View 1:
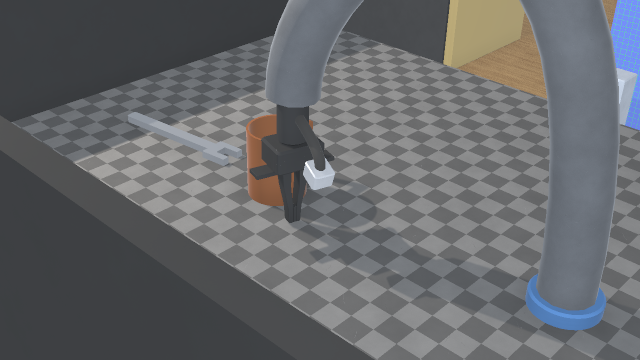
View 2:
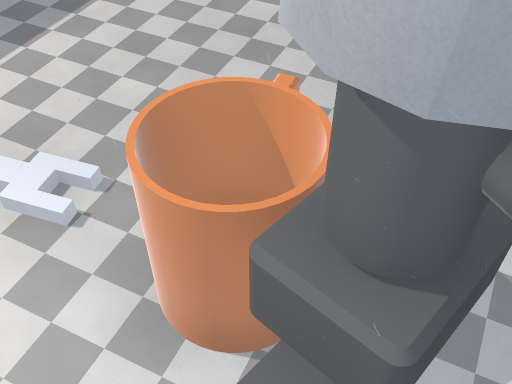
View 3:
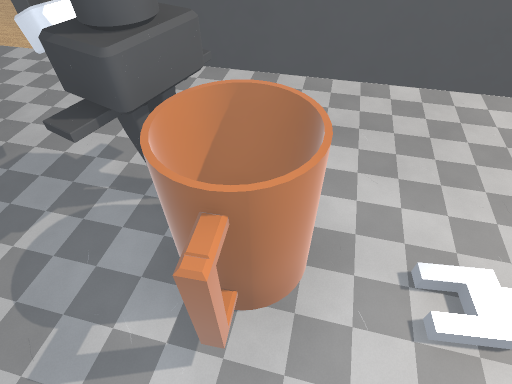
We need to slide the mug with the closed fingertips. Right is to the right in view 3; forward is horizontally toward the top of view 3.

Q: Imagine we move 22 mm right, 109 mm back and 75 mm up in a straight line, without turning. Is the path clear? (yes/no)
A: no
